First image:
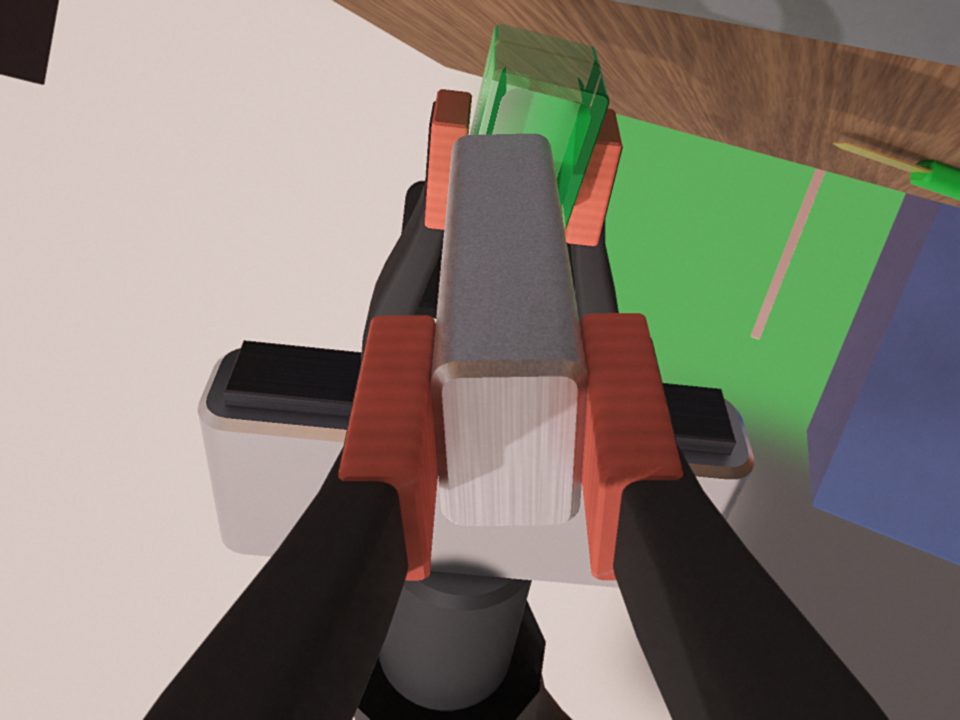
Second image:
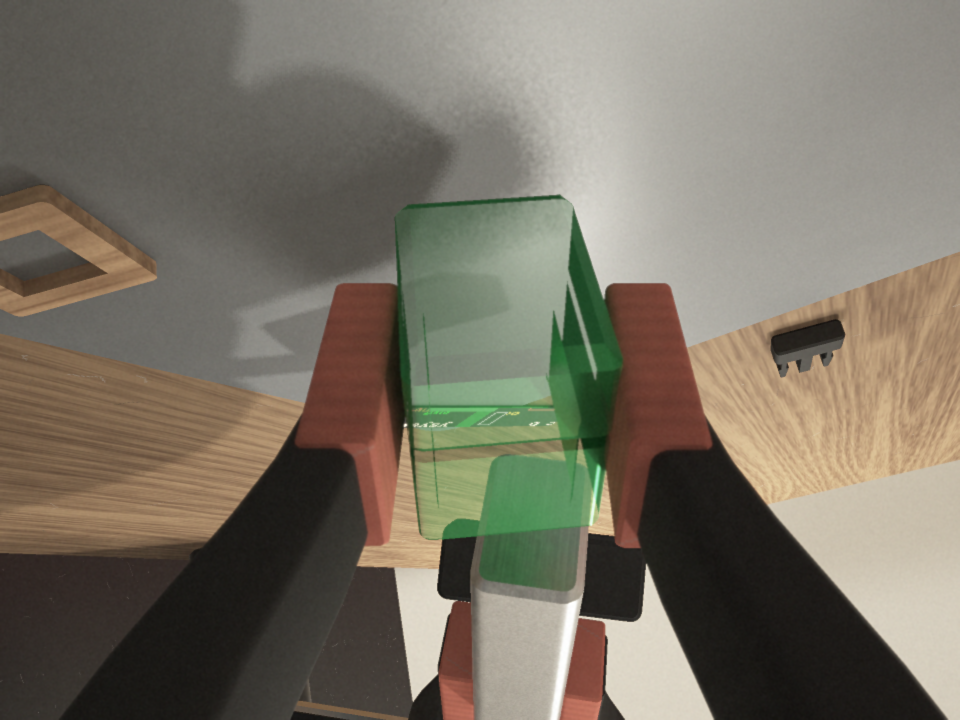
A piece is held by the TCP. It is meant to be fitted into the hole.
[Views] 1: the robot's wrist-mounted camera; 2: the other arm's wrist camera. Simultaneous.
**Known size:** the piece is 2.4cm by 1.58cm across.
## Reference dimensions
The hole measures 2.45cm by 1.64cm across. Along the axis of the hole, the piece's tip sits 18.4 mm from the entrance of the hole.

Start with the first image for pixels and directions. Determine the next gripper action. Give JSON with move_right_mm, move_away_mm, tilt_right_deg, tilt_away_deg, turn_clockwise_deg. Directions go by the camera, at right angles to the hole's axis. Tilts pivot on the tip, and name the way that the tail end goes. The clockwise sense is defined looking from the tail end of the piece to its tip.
{"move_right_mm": 5.4, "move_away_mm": 1.4, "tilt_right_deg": -1, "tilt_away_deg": 2, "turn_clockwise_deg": 15}
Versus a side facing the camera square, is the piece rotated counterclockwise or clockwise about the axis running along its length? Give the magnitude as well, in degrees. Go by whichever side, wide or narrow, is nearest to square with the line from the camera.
1° clockwise
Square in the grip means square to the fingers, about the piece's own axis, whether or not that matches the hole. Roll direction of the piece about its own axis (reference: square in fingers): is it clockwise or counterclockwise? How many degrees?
0°
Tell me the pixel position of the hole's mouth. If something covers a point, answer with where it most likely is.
(531, 159)
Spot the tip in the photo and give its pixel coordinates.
(502, 201)
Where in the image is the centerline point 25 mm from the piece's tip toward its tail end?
(504, 280)
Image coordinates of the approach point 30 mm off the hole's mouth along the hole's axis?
(537, 243)
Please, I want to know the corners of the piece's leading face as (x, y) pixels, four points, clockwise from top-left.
(458, 139), (543, 137), (541, 257), (464, 258)
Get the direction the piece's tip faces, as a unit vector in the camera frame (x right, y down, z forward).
[0.01, -0.60, 0.80]
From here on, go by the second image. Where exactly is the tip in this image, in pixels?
(534, 518)
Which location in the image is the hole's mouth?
(496, 438)
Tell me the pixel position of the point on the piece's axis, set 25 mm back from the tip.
(527, 601)
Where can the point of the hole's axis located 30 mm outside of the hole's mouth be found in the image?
(496, 564)
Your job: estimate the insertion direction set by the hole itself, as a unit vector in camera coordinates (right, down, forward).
[-0.01, -0.72, -0.70]
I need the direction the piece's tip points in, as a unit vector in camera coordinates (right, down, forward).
[0.00, -0.69, -0.72]
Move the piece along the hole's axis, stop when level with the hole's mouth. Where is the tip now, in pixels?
(539, 436)
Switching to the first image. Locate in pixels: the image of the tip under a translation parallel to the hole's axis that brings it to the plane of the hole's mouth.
(502, 153)
